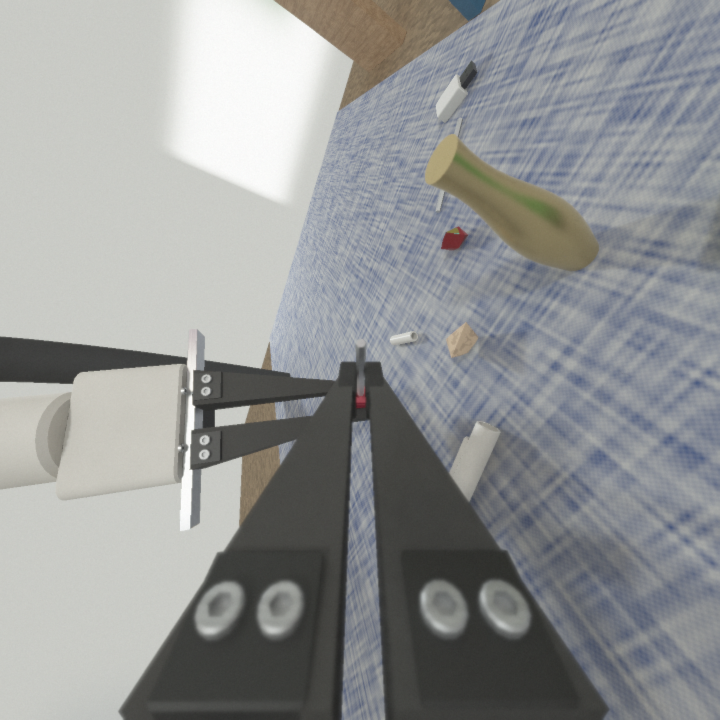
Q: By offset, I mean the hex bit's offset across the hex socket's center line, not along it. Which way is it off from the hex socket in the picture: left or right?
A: Right
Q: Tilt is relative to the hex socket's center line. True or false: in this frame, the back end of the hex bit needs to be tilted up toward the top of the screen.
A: False
